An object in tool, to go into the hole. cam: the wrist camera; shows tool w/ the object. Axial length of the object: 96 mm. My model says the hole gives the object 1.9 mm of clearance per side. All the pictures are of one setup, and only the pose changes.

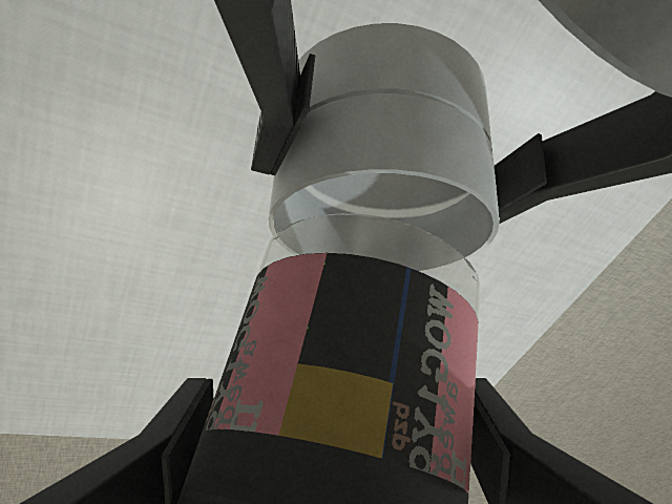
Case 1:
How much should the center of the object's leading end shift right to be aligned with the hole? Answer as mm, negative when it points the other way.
2.8
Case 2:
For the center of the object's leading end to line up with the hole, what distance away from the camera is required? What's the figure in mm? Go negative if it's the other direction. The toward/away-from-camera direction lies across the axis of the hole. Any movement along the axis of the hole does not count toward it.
1.5
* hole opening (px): (381, 233)
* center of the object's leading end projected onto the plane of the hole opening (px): (371, 231)

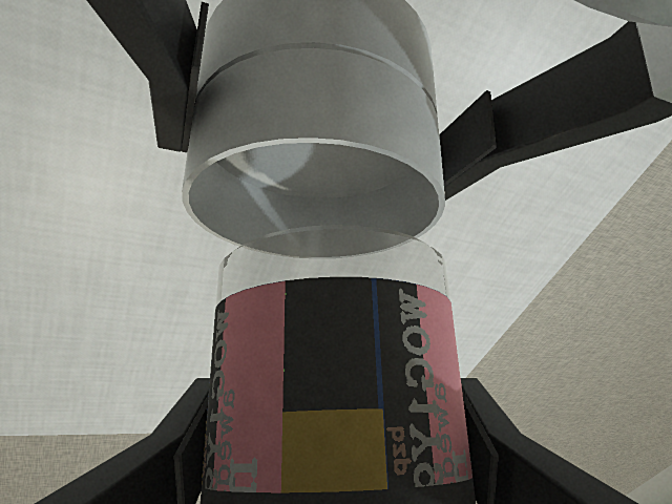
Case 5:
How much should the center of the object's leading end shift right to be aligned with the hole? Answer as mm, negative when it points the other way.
-4.9
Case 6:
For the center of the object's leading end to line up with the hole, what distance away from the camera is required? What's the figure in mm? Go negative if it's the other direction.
-8.8
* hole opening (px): (315, 214)
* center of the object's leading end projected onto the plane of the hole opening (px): (333, 228)

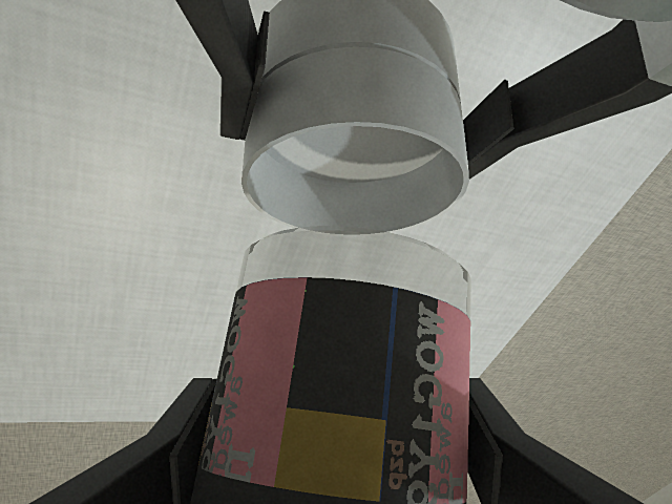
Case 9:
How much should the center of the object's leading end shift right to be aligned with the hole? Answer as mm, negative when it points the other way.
-0.2
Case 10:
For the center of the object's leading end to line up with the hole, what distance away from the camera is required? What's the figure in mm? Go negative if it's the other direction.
5.0
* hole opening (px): (354, 192)
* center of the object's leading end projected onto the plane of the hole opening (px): (355, 183)

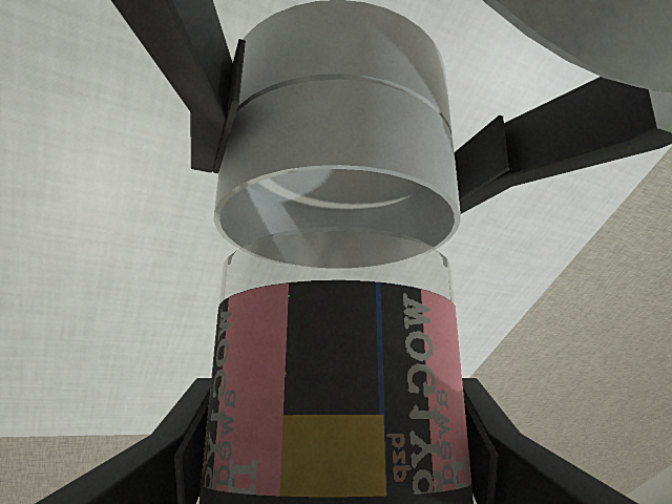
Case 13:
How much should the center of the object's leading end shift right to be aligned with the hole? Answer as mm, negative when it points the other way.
0.0
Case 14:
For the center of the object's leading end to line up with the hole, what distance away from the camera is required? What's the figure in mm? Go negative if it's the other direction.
0.0
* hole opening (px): (337, 230)
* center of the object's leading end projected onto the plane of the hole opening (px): (337, 230)

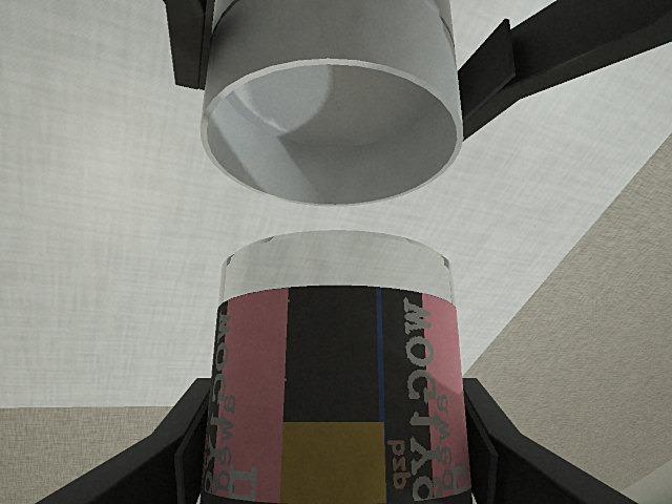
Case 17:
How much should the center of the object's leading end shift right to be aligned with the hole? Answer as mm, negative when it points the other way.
-1.4
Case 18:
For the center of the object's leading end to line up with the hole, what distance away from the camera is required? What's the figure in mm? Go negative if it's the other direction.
-12.2
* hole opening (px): (332, 151)
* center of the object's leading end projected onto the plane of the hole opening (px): (337, 174)

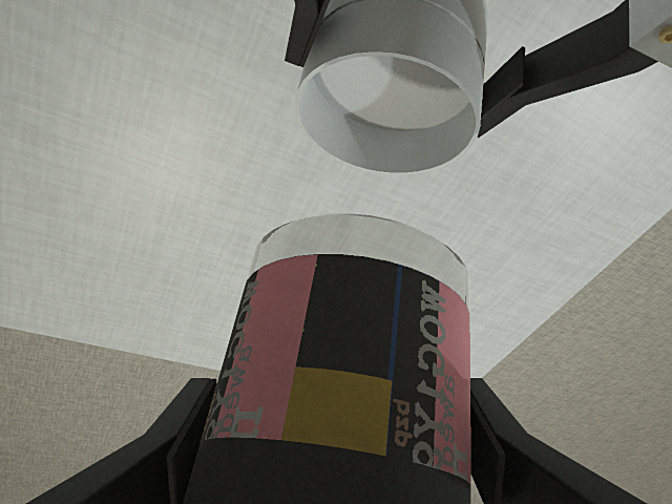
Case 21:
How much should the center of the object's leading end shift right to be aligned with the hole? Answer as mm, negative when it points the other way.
-0.1
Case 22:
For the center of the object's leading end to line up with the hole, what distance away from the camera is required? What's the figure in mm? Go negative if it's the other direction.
15.1
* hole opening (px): (384, 124)
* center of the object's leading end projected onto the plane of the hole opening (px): (390, 95)

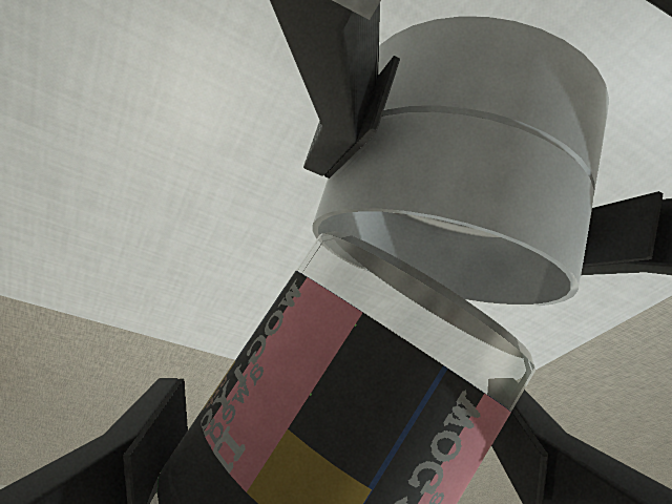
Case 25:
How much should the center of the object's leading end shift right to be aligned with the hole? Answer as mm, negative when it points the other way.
0.8
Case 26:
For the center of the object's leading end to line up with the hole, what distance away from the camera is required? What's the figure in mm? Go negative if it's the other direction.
2.7
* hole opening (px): (435, 265)
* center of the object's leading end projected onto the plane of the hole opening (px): (433, 261)
